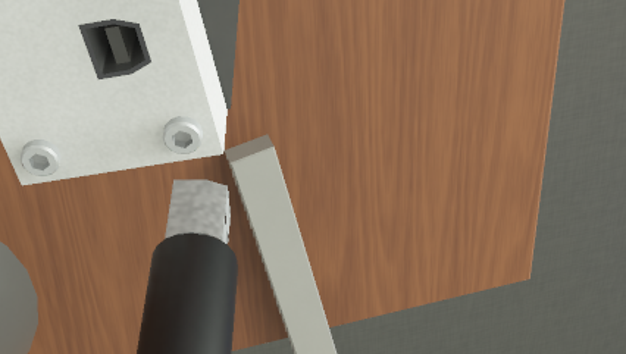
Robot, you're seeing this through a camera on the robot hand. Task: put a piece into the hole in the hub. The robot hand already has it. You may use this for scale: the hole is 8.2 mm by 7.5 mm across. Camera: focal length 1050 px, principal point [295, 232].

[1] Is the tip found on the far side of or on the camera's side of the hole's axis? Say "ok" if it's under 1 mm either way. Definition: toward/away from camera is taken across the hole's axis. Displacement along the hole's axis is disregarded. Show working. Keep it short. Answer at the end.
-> Tip at [203, 199], hole at [116, 47]
Gap along the axis ≈ 28.1 mm
Pushed straight in, it lands at [214, 90]
Its miss has a component of 23.1 px away from the camera
Scale that way ≈ 5.42 px/mm
Offset = 23.1 / 5.42 = 4.3 mm
So: far side
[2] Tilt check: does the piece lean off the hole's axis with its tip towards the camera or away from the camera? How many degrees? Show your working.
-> If it were straight, the piece would be seen about 39° from end-on
It's seen about 44° from end-on
Its back end leans 44 - 39 = 5° away from the camera, so its tip points towards the camera
So: towards, 5 degrees
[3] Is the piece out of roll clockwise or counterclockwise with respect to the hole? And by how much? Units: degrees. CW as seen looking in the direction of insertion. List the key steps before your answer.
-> Across its tip, its midline runs from [176, 200] to [229, 199]
Matched to the hole, that would run from [177, 203] to [228, 196]
So it's rolled about 9° clockwise
So: clockwise, 9 degrees
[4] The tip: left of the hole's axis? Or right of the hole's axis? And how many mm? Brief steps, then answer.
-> Tip at [203, 199], hole at [116, 47]
Gap along the axis ≈ 28.1 mm
Pushed straight in, it lands at [214, 90]
Its miss has a component of 103.3 px right
Scale that way ≈ 6.43 px/mm
Offset = 103.3 / 6.43 = 16.1 mm
So: right, 16.1 mm
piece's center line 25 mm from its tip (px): [186, 339]
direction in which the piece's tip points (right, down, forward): [0.02, -0.71, 0.71]
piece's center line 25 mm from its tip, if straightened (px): [189, 328]
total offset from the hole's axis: 16.6 mm
